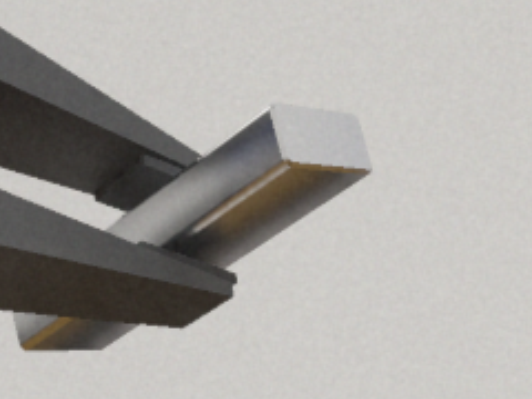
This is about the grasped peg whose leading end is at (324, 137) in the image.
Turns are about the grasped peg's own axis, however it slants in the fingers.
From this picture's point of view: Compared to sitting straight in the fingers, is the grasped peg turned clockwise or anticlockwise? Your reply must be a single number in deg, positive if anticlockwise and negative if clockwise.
16
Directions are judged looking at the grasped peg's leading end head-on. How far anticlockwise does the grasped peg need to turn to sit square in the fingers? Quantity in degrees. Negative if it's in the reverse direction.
-16
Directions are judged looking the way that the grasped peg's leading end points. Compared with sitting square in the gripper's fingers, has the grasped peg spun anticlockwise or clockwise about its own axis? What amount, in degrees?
16° clockwise
